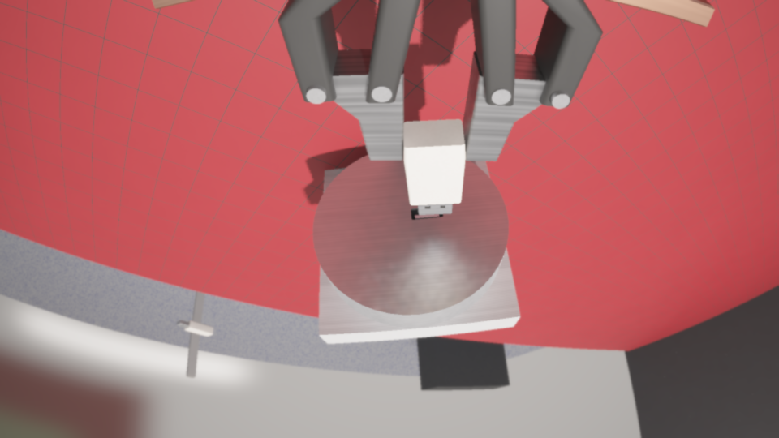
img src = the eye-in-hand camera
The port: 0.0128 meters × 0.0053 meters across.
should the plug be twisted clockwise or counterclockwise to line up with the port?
counterclockwise

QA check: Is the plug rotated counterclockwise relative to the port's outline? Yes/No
No

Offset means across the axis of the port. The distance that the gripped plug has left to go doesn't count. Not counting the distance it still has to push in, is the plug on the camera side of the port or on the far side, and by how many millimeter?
On the camera side, 6.6 mm.

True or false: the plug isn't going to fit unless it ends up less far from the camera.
False

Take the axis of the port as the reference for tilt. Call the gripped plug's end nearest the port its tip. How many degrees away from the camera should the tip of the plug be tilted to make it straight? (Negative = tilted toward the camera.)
-5°

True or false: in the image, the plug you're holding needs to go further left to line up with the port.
True

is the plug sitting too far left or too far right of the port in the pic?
too far right
